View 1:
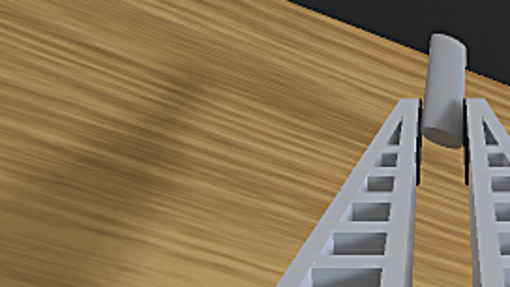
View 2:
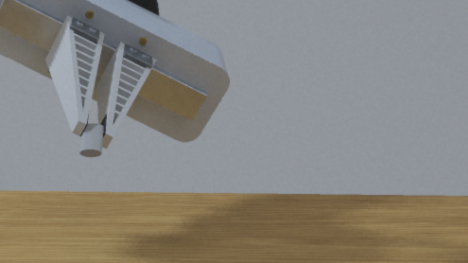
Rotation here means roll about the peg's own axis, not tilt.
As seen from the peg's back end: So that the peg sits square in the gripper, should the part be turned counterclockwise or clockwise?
counterclockwise
